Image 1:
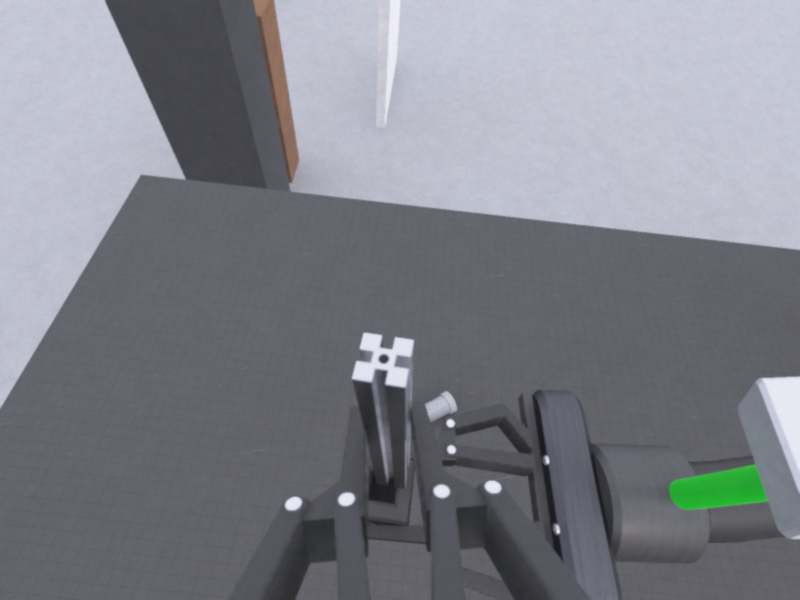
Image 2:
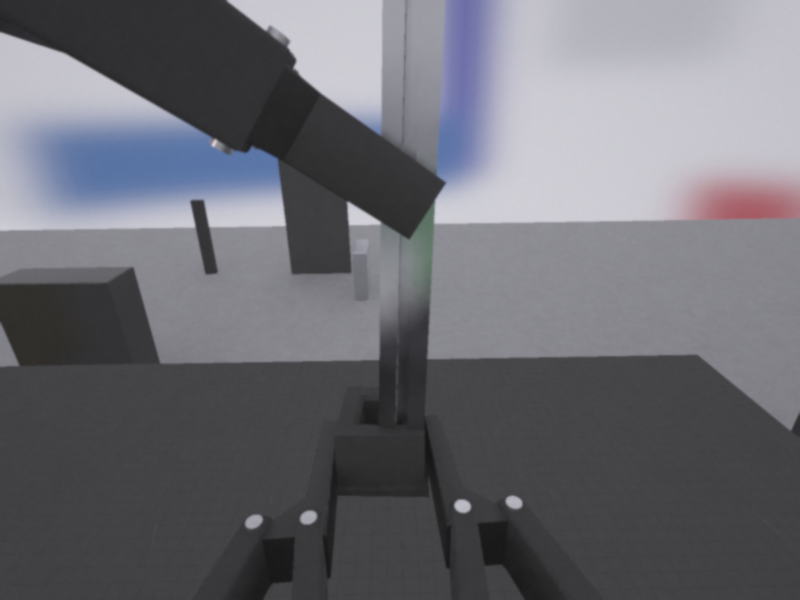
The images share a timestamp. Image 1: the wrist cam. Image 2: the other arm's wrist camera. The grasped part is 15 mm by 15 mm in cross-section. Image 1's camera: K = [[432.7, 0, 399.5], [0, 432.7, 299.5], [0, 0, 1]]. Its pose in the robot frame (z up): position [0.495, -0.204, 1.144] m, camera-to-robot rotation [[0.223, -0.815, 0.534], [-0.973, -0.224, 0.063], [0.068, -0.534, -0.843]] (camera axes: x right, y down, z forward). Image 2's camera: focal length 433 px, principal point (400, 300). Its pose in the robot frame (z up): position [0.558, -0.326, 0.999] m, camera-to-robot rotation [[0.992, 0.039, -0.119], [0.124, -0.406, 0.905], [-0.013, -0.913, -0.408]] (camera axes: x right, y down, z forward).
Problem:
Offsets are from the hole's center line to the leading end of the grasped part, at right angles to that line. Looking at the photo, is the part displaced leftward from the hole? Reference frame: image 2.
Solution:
No
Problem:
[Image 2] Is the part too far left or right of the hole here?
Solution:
right
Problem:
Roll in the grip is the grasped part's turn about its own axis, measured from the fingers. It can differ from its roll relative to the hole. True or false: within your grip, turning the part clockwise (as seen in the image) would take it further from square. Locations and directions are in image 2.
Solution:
True
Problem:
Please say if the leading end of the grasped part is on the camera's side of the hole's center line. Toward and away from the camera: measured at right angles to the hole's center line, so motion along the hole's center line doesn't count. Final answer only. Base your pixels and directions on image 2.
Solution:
Yes
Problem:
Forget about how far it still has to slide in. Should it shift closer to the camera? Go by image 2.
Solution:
No
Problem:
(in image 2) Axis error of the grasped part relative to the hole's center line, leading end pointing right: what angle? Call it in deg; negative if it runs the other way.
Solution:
-2
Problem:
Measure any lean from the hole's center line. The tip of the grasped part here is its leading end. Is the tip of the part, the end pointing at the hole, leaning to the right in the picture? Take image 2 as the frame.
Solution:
No
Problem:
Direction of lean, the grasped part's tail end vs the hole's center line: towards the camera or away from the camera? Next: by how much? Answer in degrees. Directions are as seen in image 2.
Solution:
1° away
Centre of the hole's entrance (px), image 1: (382, 485)
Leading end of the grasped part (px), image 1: (393, 471)
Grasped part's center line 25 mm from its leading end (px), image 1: (392, 459)
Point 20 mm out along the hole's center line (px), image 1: (380, 478)
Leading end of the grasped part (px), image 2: (402, 415)
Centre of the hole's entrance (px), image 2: (382, 409)
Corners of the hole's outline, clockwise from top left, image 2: (363, 397), (404, 397), (403, 422), (358, 422)
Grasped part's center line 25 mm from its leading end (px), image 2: (404, 350)
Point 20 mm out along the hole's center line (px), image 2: (380, 359)
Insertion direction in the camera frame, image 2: [0.02, 0.94, 0.35]
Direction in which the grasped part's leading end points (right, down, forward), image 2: [-0.02, 0.94, 0.33]
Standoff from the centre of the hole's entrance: 1 mm
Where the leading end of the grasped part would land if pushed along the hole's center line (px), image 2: (402, 417)
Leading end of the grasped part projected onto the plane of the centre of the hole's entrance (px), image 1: (393, 472)
